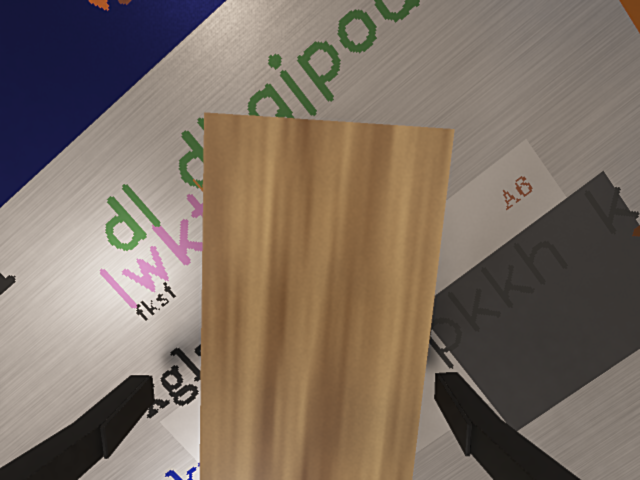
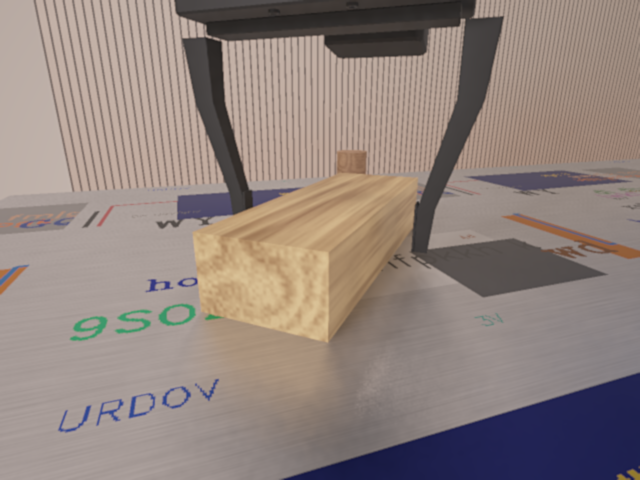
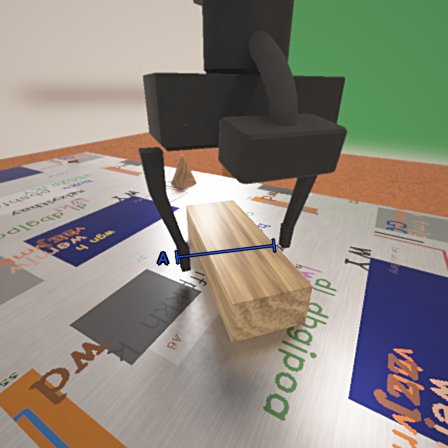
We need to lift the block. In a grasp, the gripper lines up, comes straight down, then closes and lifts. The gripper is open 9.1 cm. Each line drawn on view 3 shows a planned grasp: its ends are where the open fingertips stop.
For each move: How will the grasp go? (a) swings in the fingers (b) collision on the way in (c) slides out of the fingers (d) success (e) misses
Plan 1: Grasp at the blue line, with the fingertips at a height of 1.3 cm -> d
